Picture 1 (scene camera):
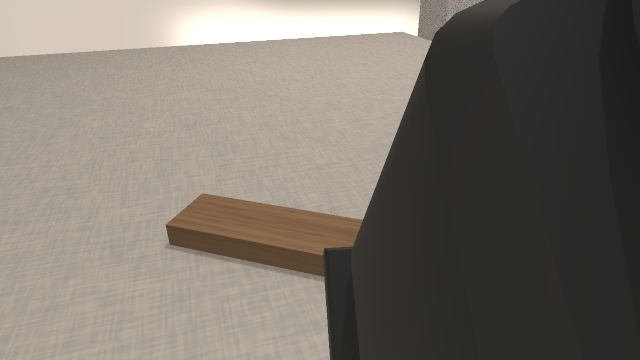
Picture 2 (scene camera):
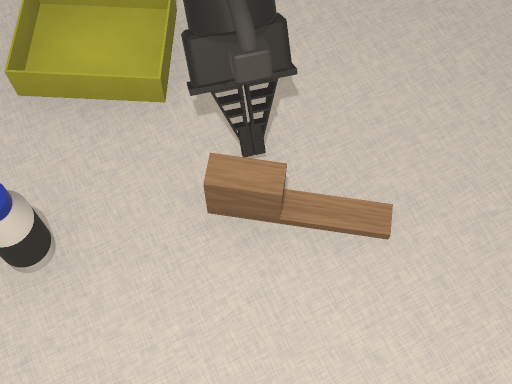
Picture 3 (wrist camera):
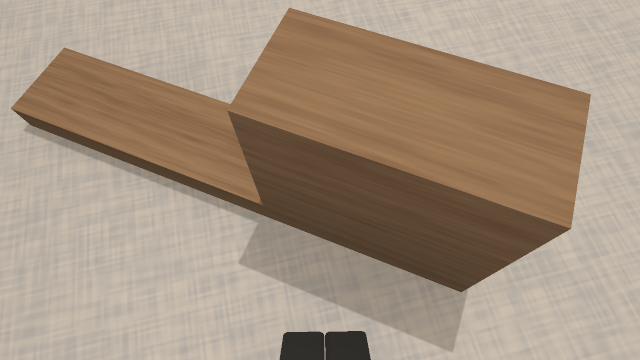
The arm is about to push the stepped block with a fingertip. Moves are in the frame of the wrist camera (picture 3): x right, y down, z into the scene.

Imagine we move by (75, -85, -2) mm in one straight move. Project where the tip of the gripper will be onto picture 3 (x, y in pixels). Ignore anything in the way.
(619, 14)

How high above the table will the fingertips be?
50 mm

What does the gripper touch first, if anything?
The stepped block
